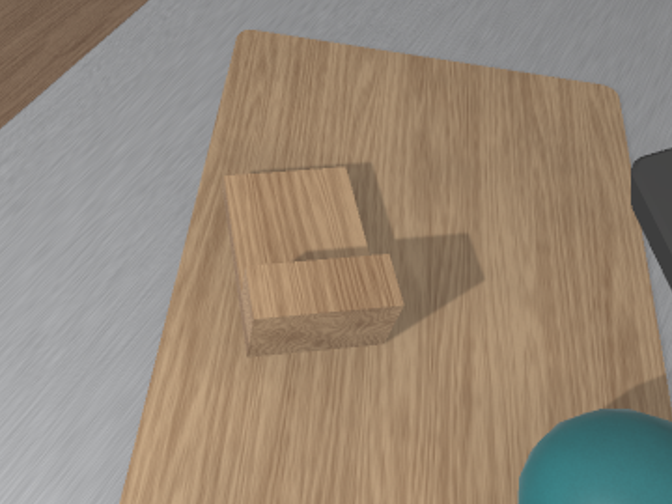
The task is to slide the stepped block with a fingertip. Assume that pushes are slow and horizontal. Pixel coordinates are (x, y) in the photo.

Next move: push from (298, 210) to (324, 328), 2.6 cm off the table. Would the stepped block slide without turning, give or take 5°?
Yes.
